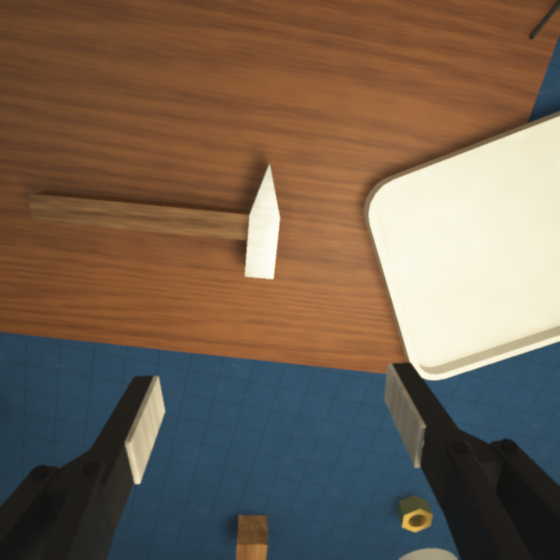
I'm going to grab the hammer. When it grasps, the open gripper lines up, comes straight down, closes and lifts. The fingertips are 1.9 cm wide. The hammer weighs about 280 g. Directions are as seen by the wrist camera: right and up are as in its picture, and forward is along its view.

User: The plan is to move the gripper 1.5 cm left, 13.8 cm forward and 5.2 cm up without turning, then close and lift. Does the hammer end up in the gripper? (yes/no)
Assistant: yes

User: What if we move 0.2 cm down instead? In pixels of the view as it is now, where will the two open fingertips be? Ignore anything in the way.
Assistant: (162, 397) and (385, 385)

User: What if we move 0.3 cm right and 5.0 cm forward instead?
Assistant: (195, 366) and (366, 357)
